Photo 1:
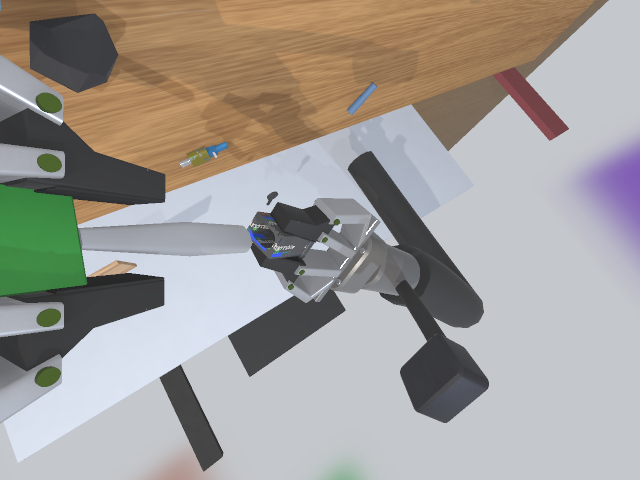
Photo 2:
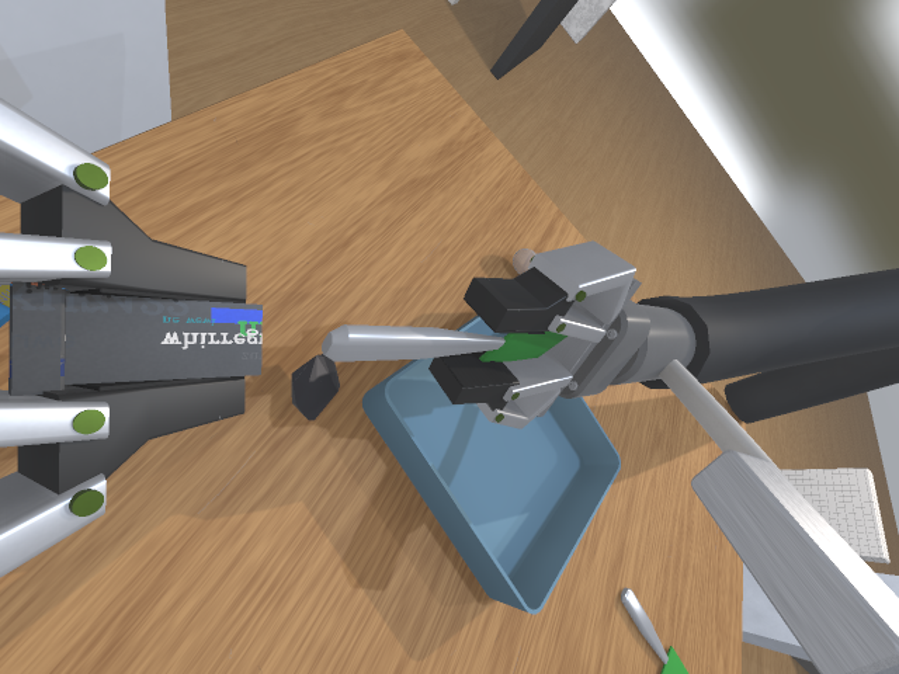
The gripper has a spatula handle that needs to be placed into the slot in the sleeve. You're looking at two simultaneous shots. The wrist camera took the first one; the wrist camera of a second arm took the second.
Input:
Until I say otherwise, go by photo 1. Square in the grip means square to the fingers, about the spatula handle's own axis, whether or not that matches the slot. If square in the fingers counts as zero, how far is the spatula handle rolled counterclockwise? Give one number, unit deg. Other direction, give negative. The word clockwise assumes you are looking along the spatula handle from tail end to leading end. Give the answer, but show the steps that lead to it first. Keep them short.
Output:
Across its leading end, its midline runs from [245, 231] to [250, 246]
Square in the fingers, that would run from [248, 230] to [247, 247]
So it's rolled about 20° counterclockwise
Answer: 20
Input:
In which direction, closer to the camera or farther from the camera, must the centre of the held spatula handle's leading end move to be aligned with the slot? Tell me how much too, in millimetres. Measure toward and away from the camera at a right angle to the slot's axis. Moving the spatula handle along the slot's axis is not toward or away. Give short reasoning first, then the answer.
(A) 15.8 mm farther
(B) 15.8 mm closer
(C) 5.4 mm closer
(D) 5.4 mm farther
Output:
Photo 1: leading end at [247, 239], slot at [263, 234]
Photo 2: leading end at [326, 343], slot at [250, 339]
Let g be the gap along the axis, d the offset away from photo 1's camera, and s the offset downward in photo 1
s ≈ 2.6 mm
In photo 1 it looks 8.4 mm out along the axis: 0.63 g + 0.78 d - 0.01 s = 8.4
In photo 2 it looks 20.8 mm out along the axis: 0.98 g - 0.16 d + 0.12 s = 20.8
Solving: g = 20.0 mm, d = -5.4 mm
Answer: D
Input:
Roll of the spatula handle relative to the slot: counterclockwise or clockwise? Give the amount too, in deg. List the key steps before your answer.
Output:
Across its leading end, its midline runs from [245, 231] to [250, 246]
Matched to the slot, that would run from [243, 233] to [253, 244]
So it's rolled about 33° clockwise
Answer: clockwise, 33°
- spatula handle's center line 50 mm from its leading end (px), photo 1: [161, 239]
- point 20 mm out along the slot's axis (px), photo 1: [240, 234]
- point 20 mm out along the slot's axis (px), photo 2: [319, 339]
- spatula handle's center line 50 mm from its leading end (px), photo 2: [452, 343]
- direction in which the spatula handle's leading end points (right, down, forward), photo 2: [-0.78, -0.01, -0.63]
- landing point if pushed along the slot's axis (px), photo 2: [255, 343]
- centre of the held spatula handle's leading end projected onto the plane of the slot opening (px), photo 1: [269, 239]
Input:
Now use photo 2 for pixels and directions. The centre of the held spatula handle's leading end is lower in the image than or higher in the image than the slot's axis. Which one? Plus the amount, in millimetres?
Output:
lower, 1.3 mm
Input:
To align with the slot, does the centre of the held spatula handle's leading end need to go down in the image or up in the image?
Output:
up
